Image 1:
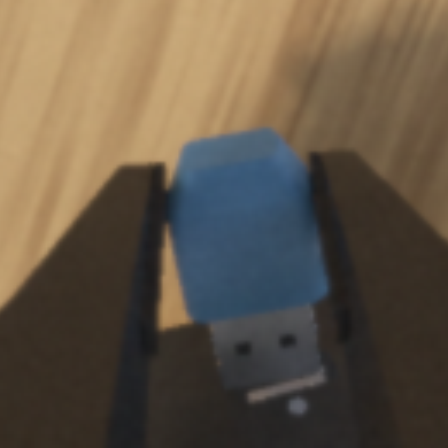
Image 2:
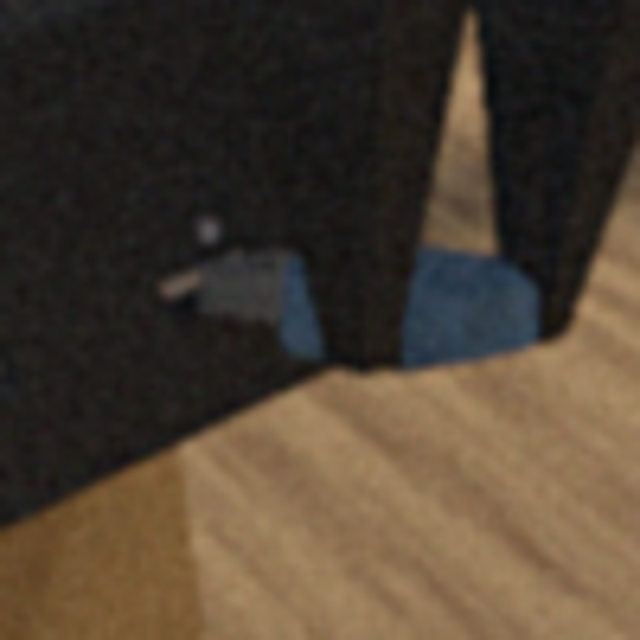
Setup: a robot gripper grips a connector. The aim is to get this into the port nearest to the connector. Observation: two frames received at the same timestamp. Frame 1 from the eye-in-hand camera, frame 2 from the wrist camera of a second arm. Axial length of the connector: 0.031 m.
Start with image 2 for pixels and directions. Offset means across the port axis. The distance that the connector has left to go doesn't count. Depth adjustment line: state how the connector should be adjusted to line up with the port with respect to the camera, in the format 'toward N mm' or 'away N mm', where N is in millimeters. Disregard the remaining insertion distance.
toward 1.3 mm
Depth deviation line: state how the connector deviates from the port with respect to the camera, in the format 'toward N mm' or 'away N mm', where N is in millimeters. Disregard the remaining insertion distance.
away 1.3 mm
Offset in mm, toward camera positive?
-1.3 mm
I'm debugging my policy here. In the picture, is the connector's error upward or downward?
Upward
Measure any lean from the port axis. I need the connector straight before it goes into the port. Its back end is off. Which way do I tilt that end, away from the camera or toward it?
Toward the camera.
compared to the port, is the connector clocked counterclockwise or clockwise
clockwise
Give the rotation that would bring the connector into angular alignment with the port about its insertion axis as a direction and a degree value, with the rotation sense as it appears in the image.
anticlockwise 12 deg
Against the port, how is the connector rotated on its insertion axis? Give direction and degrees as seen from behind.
Clockwise 12°
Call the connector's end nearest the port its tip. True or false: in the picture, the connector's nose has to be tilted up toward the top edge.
True
